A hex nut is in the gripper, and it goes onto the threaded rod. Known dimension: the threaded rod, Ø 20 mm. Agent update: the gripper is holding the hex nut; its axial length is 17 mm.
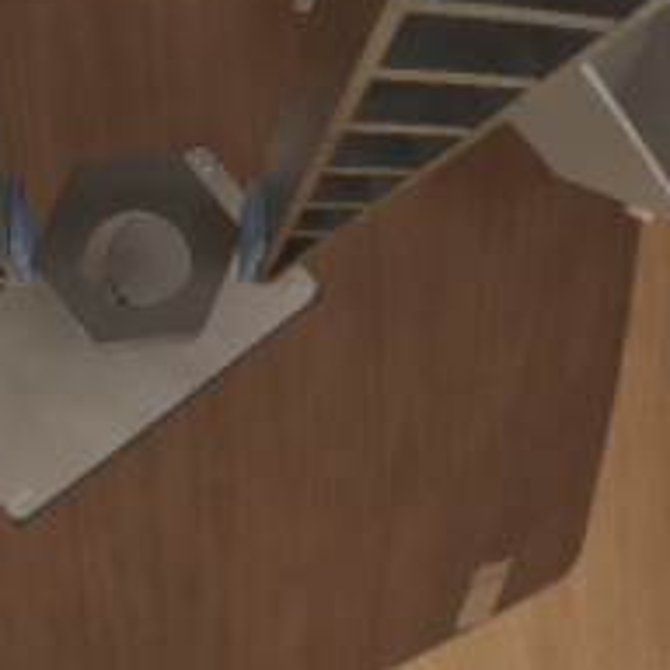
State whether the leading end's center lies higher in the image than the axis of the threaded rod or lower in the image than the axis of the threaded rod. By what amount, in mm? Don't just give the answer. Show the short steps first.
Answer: Leading end at (136,264), threaded rod at (154,258)
Gap along the axis ≈ 10.4 mm
Pushed straight on, it lands at (136,274)
Its miss has a component of 16.2 px down in the image
Scale that way ≈ 4.86 px/mm
Offset = 16.2 / 4.86 = 3.3 mm
So: Lower, 3.3 mm

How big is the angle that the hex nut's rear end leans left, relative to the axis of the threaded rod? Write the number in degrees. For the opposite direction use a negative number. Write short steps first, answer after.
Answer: Leading end at (136,264)
10 mm back along its center line: (137,253)
If it were straight, that would be at (137,253)
The difference has a component of 0.0 px left
At about 5.59 px/mm, that's 0.0 / 5.59 = 0.0 mm
Its rear end leans asin(0.0 / 10) = 0° that way
So: 0
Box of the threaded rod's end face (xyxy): [109, 215, 198, 302]
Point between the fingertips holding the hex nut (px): (136,253)
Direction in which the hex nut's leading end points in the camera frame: [0.02, 0.11, 0.99]
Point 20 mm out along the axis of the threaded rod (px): (156,235)
